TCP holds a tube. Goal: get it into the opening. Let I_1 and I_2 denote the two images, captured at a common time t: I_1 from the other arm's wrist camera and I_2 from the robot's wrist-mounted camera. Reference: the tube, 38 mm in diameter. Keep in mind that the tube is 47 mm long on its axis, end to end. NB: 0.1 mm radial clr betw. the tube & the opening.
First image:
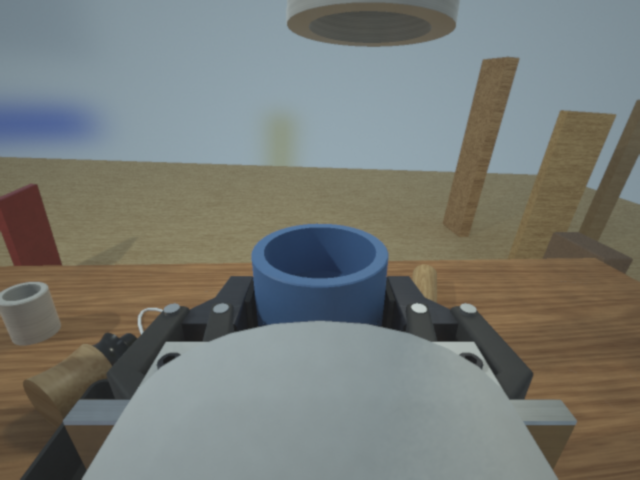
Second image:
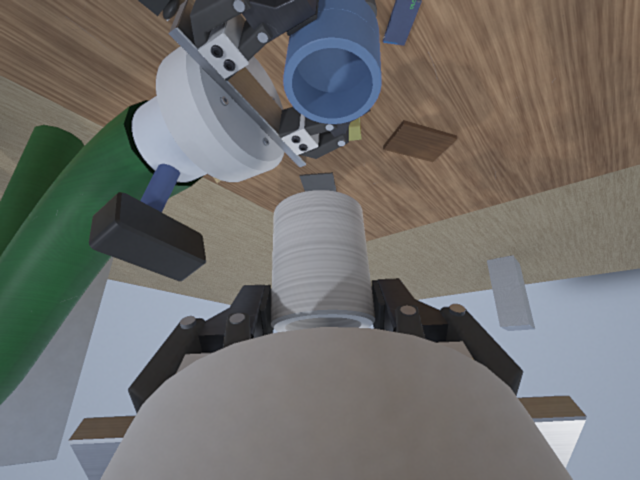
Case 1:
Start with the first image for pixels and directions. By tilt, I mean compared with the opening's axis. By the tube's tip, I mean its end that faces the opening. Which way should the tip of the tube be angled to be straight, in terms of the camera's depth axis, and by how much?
Away from the camera, 5°
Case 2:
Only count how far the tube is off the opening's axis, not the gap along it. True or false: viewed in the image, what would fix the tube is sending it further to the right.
False
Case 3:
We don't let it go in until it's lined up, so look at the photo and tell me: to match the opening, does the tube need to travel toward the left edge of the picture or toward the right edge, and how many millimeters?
Toward the left edge, 12 mm
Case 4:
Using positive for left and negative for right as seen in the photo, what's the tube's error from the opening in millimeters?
-12 mm
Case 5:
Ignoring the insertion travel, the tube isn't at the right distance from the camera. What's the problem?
It's too close to the camera.
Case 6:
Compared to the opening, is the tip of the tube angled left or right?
Left.
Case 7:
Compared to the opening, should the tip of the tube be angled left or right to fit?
Right.
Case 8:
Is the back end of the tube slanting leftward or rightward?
It slants rightward.
